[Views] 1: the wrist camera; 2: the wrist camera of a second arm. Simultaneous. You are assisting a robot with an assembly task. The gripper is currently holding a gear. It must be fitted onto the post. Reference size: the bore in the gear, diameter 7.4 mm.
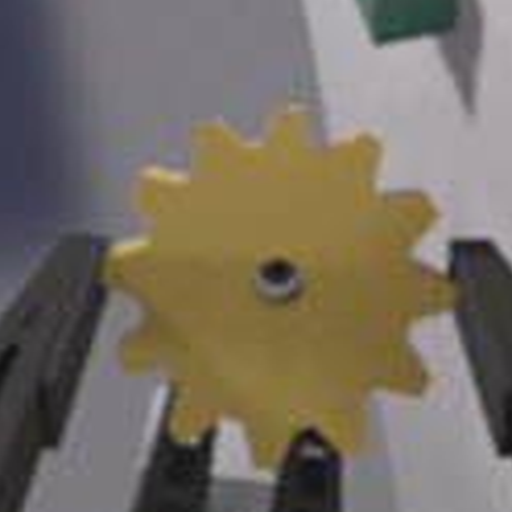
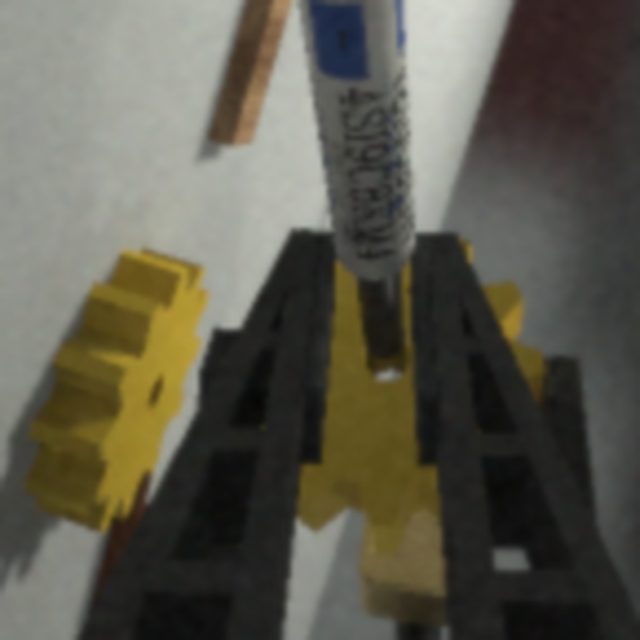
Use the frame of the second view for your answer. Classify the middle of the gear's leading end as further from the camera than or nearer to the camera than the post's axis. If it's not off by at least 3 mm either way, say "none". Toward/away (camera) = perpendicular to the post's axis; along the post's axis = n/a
none

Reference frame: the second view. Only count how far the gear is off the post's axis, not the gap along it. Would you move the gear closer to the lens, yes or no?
Yes
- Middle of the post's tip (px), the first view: (277, 267)
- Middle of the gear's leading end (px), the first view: (277, 268)
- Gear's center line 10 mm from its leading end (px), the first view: (277, 280)
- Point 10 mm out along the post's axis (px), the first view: (277, 278)
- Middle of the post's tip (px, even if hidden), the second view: (384, 342)
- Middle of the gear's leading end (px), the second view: (387, 358)
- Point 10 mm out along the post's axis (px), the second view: (387, 369)
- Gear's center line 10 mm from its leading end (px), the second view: (390, 383)
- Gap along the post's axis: 8 mm
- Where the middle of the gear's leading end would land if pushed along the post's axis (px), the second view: (385, 336)
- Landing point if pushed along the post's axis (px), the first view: (277, 260)
